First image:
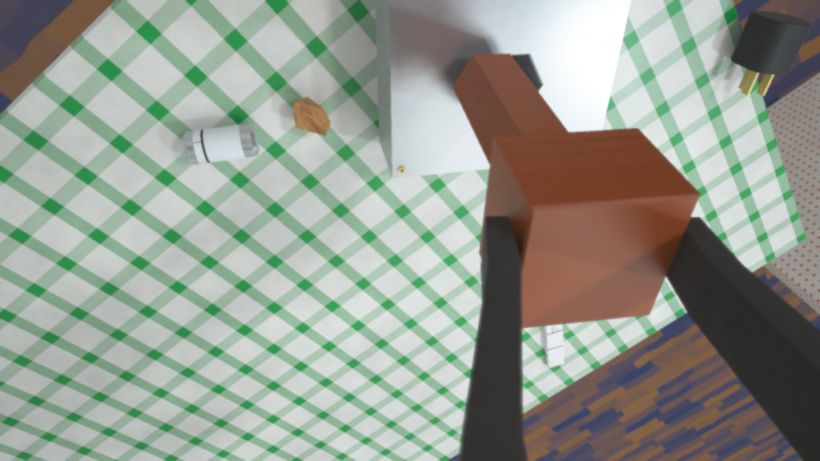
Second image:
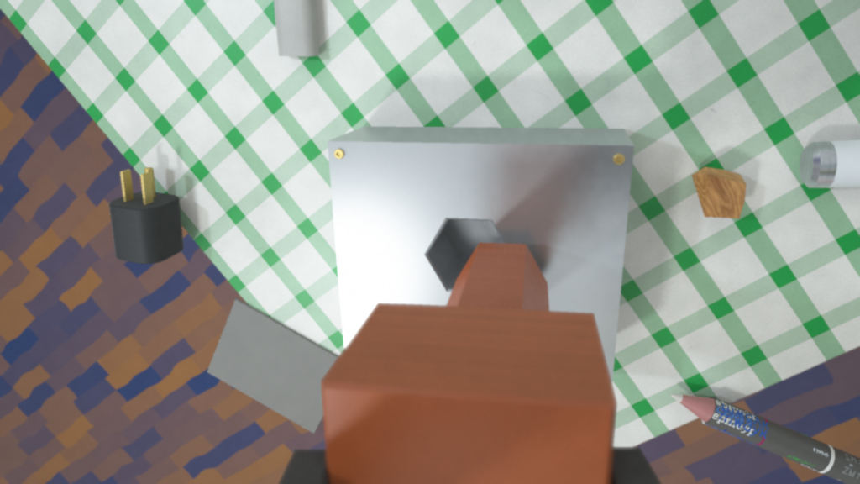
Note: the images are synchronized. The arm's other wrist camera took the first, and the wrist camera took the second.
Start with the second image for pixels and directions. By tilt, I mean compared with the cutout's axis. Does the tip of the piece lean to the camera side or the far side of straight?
It leans to the far side, by 5°.
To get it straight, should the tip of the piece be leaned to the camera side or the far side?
Lean it 5° to the camera side.
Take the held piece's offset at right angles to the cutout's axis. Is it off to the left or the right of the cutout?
right
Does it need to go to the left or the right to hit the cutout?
left
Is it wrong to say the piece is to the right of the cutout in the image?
No
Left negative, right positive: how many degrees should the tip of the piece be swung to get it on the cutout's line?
2°
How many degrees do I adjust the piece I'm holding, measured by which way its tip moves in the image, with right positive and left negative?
2°
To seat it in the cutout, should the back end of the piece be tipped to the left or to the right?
left
